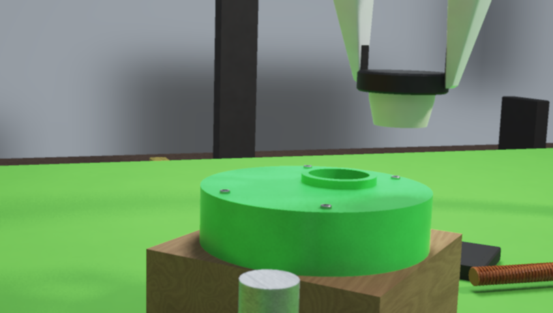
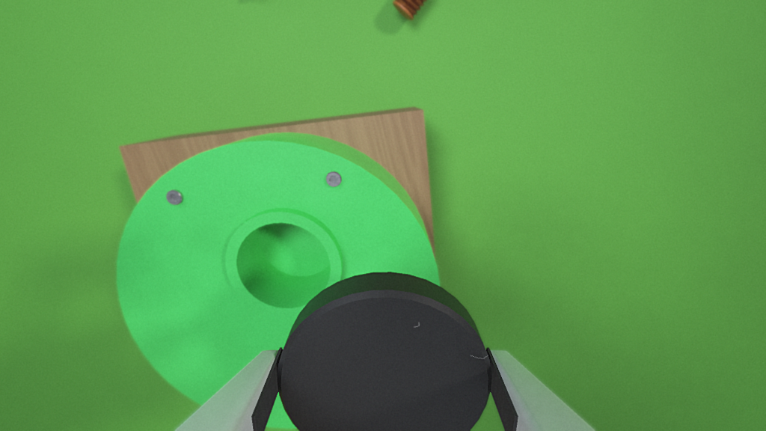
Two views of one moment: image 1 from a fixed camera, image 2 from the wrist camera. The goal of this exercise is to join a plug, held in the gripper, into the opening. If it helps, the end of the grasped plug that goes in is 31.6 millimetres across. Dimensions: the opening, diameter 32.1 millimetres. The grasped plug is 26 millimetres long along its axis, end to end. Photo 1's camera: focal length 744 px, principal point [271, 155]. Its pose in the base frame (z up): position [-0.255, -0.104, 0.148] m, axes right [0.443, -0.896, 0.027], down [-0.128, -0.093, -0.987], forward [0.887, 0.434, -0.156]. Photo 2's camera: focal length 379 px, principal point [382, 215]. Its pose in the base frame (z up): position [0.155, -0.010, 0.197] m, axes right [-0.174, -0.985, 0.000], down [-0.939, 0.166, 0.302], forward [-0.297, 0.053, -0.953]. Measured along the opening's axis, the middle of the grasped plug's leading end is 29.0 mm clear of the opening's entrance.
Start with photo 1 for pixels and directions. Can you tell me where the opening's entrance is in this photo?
[339, 173]
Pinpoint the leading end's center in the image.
[400, 125]
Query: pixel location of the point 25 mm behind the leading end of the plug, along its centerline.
[402, 73]
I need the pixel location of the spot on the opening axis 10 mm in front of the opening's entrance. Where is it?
[339, 154]
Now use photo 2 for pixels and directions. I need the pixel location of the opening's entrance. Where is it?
[283, 267]
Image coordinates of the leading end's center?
[384, 317]
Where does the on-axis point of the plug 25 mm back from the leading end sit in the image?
[384, 385]
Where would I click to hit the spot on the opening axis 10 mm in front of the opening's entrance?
[275, 280]
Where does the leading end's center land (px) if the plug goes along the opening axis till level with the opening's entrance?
[383, 270]
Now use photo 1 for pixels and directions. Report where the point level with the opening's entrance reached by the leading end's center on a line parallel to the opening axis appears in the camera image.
[397, 183]
